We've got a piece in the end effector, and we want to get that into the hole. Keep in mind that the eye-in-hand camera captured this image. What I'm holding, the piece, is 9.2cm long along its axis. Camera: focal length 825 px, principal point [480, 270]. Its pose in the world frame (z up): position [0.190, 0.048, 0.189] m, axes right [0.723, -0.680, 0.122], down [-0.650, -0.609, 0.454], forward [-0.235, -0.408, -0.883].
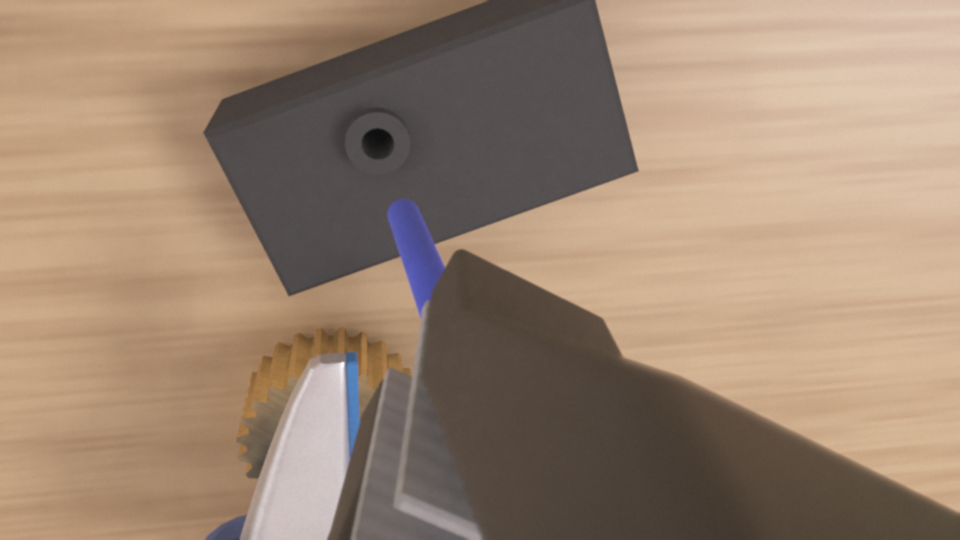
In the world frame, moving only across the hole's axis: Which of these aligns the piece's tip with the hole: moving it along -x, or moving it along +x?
-x

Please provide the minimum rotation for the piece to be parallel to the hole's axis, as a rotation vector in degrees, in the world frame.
[2, -8, 0]

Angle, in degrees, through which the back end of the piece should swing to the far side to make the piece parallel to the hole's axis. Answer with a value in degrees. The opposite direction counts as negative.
7

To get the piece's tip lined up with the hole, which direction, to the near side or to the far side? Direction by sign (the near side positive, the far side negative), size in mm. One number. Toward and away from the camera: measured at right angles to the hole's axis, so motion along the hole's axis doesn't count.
2

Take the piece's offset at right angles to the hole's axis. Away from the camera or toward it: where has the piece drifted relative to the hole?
Away from it

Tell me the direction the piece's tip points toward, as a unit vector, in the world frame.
[-0.13, -0.04, -0.99]

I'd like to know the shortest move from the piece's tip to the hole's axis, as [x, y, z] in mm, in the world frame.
[-1.9, 4.2, 0.0]

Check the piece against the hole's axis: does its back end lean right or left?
Right

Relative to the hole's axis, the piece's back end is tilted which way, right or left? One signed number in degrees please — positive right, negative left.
4

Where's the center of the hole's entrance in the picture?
[377, 144]

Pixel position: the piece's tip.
[403, 214]

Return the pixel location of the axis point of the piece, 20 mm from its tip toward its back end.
[416, 247]

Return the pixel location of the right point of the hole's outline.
[394, 143]

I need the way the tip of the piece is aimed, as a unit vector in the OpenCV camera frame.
[-0.19, -0.34, 0.92]

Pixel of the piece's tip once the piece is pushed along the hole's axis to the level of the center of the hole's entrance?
[397, 150]
